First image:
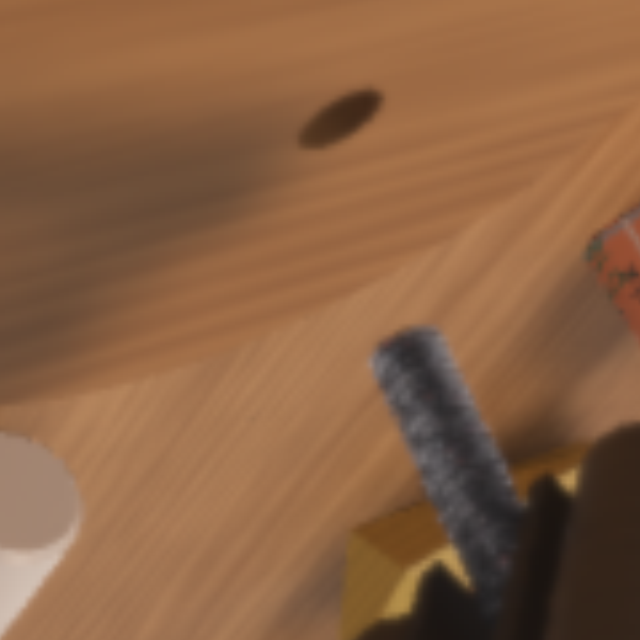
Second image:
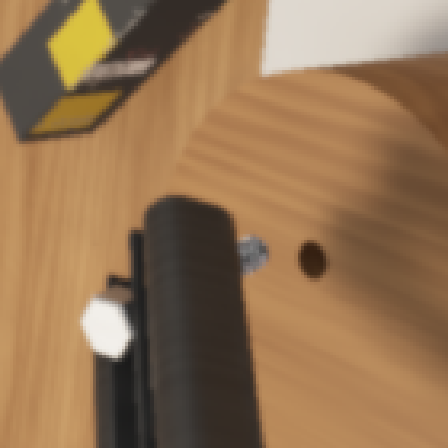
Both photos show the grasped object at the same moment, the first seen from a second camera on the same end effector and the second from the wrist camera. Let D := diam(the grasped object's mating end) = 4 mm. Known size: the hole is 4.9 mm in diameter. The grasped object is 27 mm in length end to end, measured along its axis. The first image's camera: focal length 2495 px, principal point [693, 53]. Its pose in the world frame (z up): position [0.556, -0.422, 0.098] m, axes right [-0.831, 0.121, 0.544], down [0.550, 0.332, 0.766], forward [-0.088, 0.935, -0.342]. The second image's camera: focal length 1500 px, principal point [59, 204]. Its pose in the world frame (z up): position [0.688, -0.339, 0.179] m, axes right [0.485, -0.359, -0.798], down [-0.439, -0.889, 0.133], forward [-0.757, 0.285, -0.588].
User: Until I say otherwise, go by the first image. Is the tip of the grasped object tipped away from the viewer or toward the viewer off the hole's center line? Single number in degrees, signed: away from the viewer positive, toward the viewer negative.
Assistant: 11.6
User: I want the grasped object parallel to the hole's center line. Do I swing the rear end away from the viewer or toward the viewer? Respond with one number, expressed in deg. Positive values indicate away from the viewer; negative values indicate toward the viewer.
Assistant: 11.6
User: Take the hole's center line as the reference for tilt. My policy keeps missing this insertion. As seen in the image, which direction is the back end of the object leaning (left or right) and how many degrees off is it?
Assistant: Left, 5.9 degrees
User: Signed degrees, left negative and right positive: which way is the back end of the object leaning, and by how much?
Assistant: -5.9°
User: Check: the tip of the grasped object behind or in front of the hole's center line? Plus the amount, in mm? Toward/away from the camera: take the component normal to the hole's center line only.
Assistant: behind, 2 mm
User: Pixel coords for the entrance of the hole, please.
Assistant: [340, 119]
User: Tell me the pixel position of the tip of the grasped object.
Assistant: [404, 346]
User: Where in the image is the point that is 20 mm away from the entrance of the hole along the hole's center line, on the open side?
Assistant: [546, 441]
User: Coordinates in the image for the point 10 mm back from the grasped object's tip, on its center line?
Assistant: [481, 512]
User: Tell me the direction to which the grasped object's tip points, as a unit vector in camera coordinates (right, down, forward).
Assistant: [-0.43, -0.73, 0.53]
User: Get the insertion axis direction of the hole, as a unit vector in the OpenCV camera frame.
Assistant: [-0.54, -0.77, 0.34]
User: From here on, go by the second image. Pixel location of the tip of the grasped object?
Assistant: [255, 250]
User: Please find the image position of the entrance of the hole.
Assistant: [312, 260]
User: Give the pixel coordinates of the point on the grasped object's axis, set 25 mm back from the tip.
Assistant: [120, 321]
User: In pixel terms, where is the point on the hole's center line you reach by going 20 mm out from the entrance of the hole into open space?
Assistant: [190, 287]
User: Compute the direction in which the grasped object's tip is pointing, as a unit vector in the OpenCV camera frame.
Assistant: [0.66, -0.27, 0.70]
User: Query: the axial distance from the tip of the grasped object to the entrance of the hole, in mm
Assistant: 11 mm
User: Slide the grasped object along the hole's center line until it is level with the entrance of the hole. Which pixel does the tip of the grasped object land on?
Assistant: [324, 236]
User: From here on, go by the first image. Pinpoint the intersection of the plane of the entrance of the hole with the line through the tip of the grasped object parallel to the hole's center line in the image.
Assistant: [292, 166]
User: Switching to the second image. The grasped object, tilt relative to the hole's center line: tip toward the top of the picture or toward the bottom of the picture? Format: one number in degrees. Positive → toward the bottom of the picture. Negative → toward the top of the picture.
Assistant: -10.0
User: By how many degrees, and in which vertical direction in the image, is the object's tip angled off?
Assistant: 10.0° up
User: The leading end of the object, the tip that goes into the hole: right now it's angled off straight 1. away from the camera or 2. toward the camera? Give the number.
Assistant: 1
